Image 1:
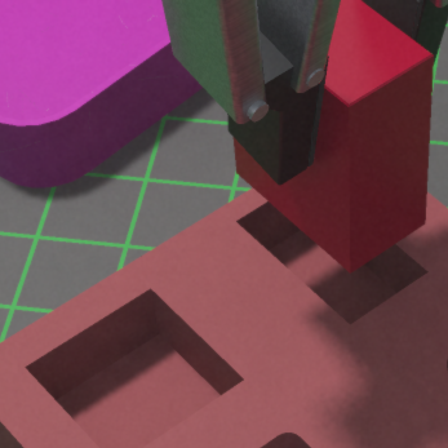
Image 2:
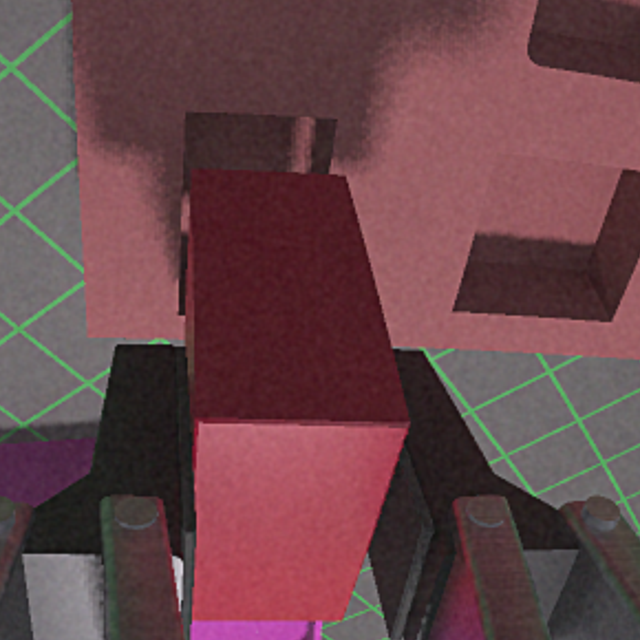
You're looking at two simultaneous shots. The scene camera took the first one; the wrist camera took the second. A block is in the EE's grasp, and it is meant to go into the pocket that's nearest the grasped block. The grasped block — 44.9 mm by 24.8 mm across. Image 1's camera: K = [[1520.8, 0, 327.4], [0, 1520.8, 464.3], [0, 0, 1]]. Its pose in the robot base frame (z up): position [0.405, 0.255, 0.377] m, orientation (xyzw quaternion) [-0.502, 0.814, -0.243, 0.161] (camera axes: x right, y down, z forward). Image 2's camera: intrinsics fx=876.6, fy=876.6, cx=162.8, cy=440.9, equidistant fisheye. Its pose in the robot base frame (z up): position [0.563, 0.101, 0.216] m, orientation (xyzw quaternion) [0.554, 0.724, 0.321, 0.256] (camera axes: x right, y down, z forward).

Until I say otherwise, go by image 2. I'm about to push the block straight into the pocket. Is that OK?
Yes. It's lined up and straight, so guide it straight in.
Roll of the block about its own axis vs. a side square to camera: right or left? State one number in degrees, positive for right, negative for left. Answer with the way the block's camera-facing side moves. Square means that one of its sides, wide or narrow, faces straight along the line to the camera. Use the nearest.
+10
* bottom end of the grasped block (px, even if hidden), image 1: (329, 199)
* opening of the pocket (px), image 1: (330, 246)
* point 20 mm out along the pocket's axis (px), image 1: (329, 192)
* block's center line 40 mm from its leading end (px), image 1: (326, 78)
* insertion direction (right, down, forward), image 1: [0.02, 0.56, 0.83]
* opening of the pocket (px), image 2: (251, 223)
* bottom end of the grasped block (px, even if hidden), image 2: (257, 279)
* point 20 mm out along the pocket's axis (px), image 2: (258, 288)
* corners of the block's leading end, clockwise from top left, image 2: (193, 169), (342, 176), (308, 372), (184, 369)
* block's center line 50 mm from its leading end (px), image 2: (279, 509)
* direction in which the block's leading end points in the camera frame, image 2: [0.02, -0.75, 0.66]
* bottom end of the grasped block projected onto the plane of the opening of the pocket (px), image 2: (251, 223)
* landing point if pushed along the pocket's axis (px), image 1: (330, 246)
